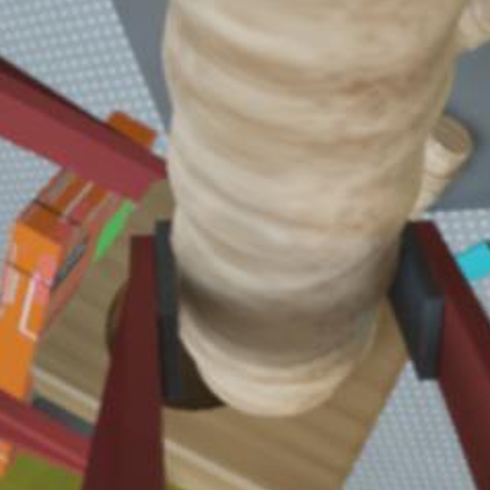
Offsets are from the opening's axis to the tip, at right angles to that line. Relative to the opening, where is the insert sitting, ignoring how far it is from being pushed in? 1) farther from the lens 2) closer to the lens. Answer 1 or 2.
2

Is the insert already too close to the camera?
Yes

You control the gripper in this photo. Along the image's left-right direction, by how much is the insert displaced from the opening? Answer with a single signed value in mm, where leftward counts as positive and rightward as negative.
-10.7 mm
